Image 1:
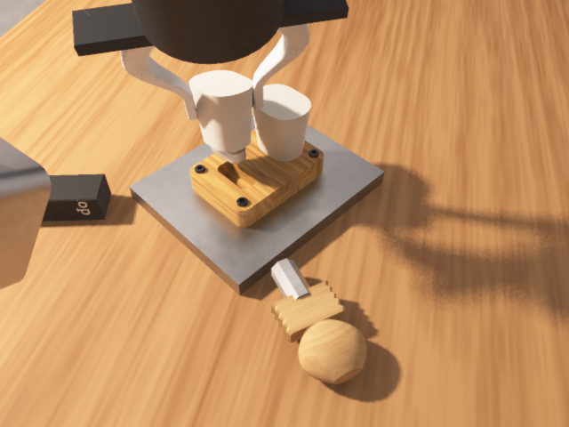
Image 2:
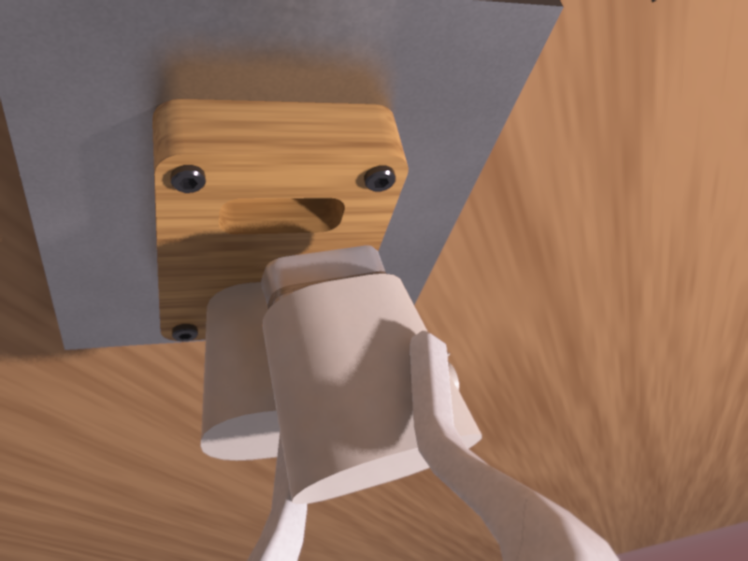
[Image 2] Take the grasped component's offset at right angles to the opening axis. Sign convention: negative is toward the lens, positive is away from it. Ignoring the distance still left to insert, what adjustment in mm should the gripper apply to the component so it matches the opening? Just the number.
-1.3
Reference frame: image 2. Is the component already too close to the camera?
No
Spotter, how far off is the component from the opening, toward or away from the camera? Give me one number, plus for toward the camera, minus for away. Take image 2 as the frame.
-1.3 mm
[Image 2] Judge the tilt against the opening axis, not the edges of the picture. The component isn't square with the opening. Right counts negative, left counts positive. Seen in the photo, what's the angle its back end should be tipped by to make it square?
8°
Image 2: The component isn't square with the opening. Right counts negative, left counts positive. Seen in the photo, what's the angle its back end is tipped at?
-8°
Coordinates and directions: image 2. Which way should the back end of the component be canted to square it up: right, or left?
It should be canted left.
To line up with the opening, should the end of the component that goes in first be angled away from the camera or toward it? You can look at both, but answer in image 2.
away
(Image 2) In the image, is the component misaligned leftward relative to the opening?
No
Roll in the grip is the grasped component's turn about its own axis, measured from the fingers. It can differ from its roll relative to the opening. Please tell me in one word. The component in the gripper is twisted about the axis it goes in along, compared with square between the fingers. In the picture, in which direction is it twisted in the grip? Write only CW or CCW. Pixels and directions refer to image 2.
CCW
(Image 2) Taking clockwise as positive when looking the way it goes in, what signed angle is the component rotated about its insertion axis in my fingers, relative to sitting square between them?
-30°
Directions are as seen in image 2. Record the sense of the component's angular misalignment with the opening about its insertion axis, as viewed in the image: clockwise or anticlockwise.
clockwise
